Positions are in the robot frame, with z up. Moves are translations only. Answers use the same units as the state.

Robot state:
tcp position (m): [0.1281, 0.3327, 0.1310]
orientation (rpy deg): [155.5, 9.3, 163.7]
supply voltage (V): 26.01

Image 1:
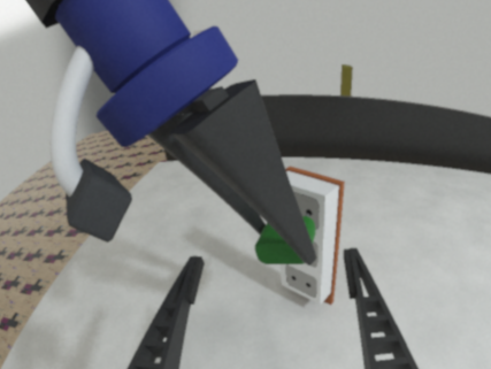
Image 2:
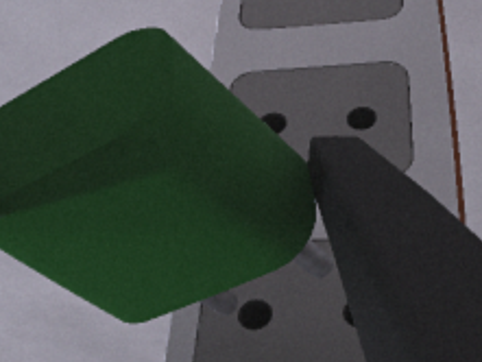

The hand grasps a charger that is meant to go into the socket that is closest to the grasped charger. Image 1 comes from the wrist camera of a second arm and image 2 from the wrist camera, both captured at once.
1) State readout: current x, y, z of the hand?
[0.1281, 0.3327, 0.1310]
